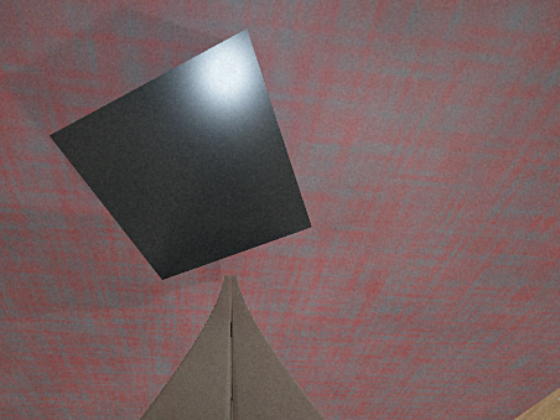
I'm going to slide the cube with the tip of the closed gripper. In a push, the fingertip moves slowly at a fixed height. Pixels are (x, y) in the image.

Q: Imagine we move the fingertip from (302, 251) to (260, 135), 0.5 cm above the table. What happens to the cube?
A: It slides, and turns counterclockwise by about 40° (seen from above).
